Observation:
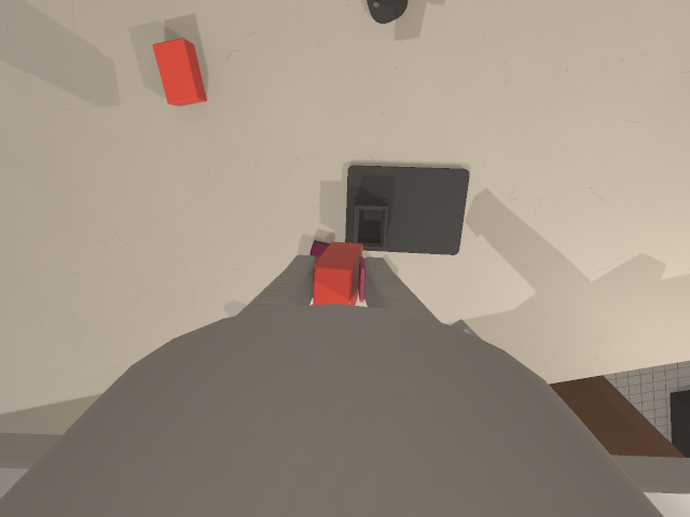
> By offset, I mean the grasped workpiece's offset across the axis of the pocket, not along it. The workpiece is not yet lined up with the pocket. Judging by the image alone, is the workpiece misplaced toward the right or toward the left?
Toward the left
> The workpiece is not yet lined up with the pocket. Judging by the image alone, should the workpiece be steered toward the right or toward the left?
Toward the right
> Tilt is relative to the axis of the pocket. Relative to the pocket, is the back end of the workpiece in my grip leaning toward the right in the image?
No
